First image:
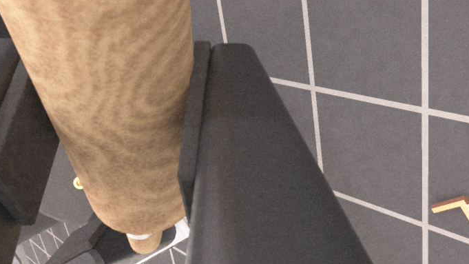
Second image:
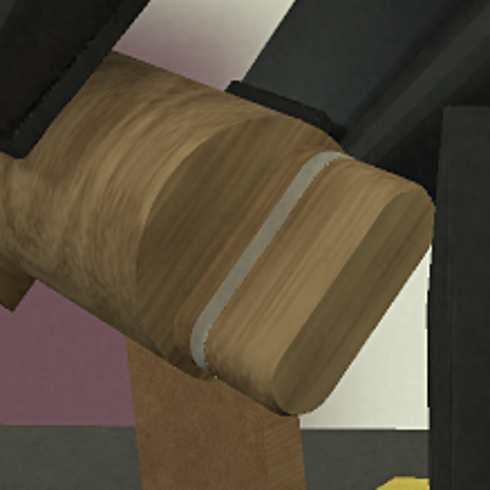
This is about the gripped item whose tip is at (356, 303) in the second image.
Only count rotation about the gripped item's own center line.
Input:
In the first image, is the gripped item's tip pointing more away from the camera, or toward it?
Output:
away
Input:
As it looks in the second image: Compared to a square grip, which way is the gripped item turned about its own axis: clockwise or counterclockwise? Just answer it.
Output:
counterclockwise
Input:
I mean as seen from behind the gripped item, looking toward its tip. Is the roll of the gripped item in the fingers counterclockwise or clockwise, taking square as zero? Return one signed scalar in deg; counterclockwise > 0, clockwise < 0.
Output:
-4
